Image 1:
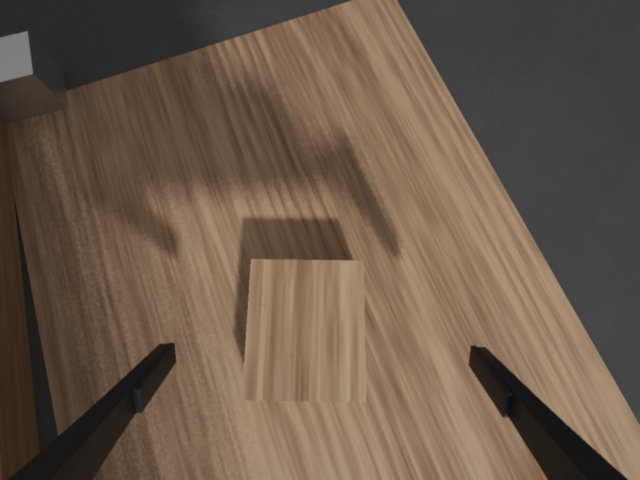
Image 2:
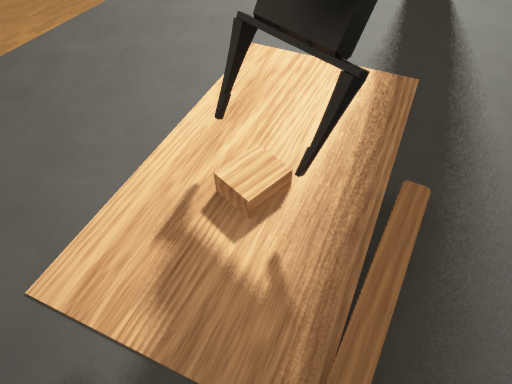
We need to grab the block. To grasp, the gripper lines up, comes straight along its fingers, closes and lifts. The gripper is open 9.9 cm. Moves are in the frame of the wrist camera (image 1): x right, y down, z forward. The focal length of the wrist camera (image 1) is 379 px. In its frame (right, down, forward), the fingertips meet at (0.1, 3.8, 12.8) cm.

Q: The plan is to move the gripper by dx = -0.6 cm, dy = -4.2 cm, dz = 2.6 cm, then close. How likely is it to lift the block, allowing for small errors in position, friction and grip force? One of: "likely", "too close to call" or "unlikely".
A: unlikely

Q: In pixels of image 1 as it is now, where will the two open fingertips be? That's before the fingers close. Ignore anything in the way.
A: (186, 230) and (430, 232)

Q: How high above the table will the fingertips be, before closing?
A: 3.3 cm

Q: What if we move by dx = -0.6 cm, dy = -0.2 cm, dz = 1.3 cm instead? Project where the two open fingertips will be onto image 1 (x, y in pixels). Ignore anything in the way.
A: (172, 335) and (439, 338)

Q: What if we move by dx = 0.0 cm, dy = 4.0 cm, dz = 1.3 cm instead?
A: (189, 448) and (455, 451)

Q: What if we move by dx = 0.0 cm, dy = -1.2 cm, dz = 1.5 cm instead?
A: (191, 309) and (453, 311)

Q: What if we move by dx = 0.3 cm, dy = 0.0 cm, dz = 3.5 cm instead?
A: (213, 328) and (443, 330)

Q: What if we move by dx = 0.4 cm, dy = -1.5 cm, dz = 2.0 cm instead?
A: (205, 298) and (459, 300)

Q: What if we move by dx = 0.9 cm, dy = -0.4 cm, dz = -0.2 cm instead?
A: (201, 340) and (498, 343)

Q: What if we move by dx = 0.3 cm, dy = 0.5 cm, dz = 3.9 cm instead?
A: (216, 336) and (441, 339)

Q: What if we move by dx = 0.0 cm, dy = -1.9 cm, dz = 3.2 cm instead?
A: (204, 283) and (439, 286)
